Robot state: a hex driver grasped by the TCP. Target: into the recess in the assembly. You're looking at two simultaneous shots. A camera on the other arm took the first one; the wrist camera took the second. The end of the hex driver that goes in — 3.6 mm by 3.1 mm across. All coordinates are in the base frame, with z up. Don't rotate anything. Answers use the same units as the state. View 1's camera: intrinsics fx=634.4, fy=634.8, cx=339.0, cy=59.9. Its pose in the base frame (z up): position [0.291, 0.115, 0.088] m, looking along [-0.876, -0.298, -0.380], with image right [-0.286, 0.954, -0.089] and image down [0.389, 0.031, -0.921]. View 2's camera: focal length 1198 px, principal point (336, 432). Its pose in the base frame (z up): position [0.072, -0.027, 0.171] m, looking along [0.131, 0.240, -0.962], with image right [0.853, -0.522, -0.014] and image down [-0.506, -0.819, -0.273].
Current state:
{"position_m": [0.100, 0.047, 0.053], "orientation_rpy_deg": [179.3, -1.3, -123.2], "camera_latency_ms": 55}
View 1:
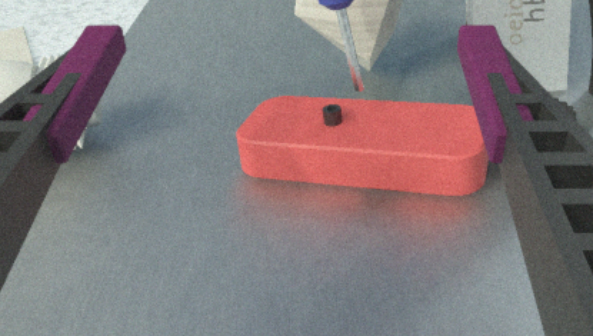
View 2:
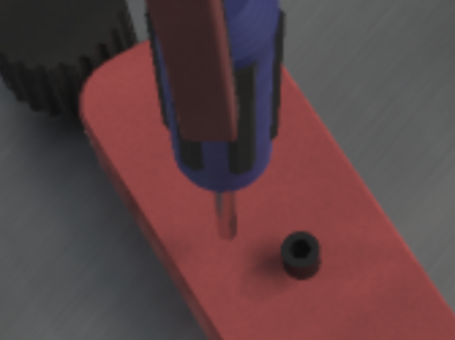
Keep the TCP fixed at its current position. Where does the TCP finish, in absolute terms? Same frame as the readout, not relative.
[0.100, 0.047, 0.053]
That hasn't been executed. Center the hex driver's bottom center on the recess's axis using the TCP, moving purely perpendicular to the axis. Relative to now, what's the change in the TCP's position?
[0.009, -0.008, 0.000]
